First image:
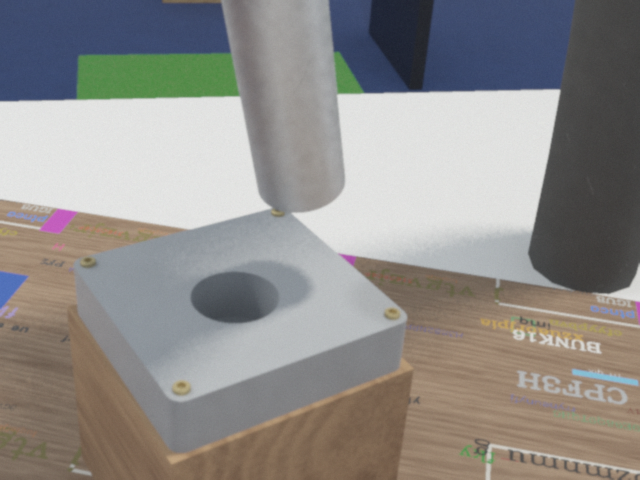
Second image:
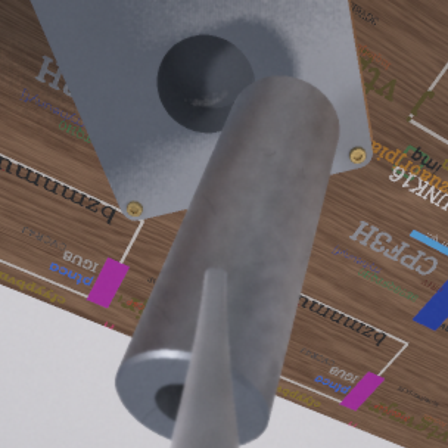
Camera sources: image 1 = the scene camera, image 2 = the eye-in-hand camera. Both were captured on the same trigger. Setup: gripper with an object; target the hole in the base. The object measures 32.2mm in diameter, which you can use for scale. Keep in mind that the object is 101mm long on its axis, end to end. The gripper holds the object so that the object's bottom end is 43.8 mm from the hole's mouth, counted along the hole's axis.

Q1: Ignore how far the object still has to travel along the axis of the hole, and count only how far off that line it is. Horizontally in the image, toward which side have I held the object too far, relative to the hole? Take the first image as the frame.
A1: The right.
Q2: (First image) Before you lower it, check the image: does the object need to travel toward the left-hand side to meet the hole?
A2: Yes
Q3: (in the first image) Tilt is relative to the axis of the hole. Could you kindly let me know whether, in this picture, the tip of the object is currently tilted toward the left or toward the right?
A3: The tip is tilted toward the right.
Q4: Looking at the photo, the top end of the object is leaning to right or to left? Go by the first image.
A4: left
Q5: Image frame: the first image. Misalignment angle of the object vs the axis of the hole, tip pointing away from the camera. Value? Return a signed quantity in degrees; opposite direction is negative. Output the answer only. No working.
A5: 13
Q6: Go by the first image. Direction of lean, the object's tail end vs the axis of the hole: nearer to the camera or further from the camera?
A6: Nearer
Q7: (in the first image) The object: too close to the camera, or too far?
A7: Too far
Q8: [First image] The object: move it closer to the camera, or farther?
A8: Closer
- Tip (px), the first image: [301, 182]
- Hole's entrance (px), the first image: [235, 296]
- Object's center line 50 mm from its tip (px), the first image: [284, 66]
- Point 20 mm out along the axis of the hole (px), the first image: [236, 251]
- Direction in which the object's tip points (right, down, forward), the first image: [0.09, 0.71, 0.70]
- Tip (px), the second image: [284, 127]
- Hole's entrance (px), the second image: [206, 86]
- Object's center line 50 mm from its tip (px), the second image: [246, 240]
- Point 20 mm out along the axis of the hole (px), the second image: [203, 109]
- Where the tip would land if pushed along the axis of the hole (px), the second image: [279, 73]
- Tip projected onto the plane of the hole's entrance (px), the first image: [295, 282]
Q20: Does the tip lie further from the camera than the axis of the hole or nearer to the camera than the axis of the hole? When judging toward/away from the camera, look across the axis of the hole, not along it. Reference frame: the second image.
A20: Nearer
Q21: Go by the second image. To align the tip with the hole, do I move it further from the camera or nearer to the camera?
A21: Further
